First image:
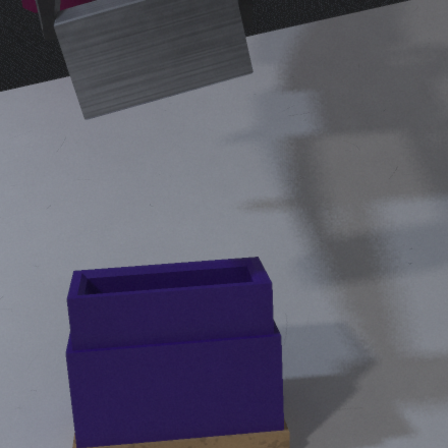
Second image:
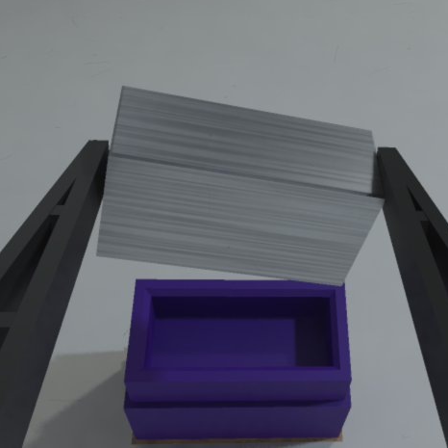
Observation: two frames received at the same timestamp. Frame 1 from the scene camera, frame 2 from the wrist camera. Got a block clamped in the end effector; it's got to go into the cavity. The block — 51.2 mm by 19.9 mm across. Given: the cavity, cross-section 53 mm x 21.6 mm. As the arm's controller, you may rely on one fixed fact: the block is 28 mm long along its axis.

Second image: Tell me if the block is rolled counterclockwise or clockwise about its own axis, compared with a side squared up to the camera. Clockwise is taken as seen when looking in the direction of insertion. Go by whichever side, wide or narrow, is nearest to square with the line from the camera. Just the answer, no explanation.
Counterclockwise
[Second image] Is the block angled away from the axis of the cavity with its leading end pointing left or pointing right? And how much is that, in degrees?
Left, 12°
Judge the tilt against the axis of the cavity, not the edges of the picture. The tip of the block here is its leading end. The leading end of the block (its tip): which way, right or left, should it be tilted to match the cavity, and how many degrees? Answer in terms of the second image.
Right, 12°
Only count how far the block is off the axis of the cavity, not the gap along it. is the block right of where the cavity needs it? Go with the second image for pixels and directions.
no
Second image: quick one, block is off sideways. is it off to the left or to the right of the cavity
to the left
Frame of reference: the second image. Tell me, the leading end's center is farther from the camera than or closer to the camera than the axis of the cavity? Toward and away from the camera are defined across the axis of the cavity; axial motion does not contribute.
Closer
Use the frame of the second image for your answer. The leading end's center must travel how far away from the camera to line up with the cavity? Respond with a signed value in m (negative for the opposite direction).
0.0039
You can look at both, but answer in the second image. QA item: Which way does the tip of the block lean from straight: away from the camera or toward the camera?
The tip leans 10° toward the camera.
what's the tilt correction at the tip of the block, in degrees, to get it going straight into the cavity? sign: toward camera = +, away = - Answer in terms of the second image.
-10°
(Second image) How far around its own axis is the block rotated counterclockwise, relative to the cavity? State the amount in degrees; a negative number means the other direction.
0
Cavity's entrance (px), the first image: (168, 276)
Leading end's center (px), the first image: (166, 88)
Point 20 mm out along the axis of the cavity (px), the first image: (163, 215)
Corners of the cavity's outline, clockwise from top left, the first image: (86, 273), (246, 261), (255, 279), (83, 293)
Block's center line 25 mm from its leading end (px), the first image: (143, 5)
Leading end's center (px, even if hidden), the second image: (224, 236)
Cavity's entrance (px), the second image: (240, 328)
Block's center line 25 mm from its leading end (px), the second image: (250, 153)
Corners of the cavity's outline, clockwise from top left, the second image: (150, 293), (330, 294), (334, 364), (143, 365)
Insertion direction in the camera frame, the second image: [-0.09, 0.57, 0.82]
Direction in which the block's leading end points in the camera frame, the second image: [-0.28, 0.70, 0.66]
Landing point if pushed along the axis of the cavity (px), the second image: (226, 341)
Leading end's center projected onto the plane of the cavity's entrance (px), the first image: (179, 272)
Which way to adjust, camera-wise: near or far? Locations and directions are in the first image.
Near.
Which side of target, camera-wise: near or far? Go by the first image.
Far.
